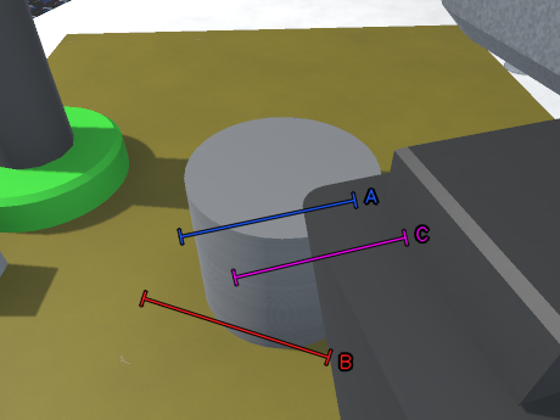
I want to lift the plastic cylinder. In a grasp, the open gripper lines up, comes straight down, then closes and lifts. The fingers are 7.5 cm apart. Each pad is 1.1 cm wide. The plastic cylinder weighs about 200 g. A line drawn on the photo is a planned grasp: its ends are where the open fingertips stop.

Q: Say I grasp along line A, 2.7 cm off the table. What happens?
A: It's held firmly, and lifts cleanly.
